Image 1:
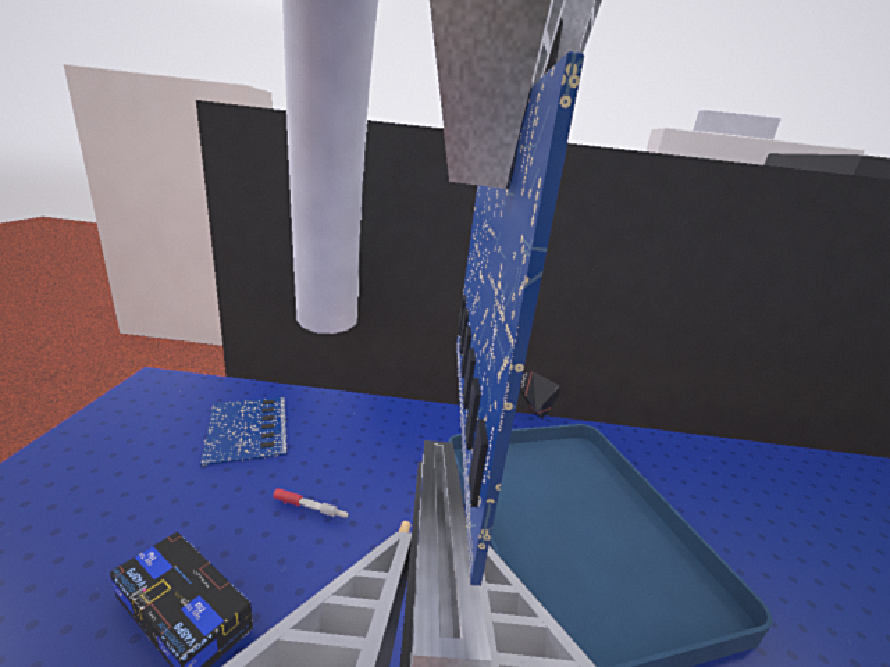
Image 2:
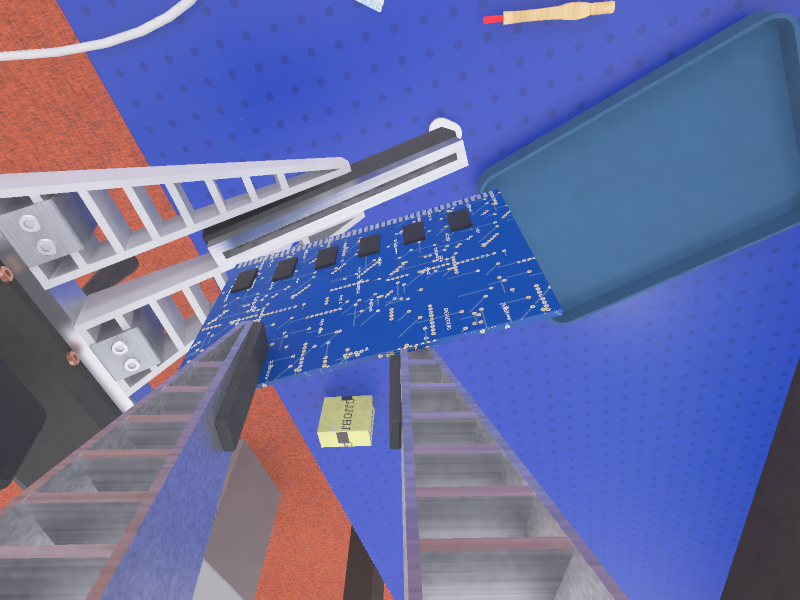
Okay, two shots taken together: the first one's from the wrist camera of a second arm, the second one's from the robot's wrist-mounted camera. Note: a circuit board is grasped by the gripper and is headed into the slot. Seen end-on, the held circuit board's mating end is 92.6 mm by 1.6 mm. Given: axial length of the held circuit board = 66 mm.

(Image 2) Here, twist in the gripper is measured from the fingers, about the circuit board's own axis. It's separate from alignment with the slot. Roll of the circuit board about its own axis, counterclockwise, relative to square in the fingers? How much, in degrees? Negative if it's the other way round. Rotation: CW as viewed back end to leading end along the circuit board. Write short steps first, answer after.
Across its leading end, its midline runs from (243, 264) to (491, 192)
Square in the fingers, that would run from (230, 230) to (492, 229)
So it's rolled about 17° counterclockwise
So: 17

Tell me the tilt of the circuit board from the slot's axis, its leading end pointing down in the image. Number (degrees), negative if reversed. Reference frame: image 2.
-6

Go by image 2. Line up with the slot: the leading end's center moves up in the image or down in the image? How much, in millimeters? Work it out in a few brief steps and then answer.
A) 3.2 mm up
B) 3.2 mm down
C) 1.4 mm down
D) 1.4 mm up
Leading end at (362, 229), slot at (345, 204)
Gap along the axis ≈ 20.5 mm
Pushed straight in, it lands at (348, 212)
Its miss has a component of 8.4 px down in the image
Scale that way ≈ 2.63 px/mm
Offset = 8.4 / 2.63 = 3.2 mm
So: A

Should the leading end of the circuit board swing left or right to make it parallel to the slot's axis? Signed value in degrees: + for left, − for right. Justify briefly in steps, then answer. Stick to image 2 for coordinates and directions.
Leading end at (362, 229)
50 mm back along its center line: (351, 319)
If it were straight, that would be at (414, 294)
The difference has a component of 60.1 px left
At about 3.95 px/mm, that's 60.1 / 3.95 = 15.2 mm
Its back end leans asin(15.2 / 50) = 18° that way, so its leading end points right
So: 18

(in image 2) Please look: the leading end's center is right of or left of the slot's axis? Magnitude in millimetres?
Right, 1.1 mm

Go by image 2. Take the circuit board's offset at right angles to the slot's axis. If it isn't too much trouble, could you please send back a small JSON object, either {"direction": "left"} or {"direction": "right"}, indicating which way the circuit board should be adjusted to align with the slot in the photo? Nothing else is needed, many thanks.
{"direction": "left"}

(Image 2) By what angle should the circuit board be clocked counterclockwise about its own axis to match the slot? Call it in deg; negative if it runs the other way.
0
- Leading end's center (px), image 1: (463, 417)
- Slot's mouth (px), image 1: (442, 498)
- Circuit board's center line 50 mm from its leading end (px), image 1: (495, 202)
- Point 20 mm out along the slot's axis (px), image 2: (358, 220)
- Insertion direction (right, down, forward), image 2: [-0.32, -0.44, 0.84]
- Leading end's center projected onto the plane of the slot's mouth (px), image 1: (455, 499)
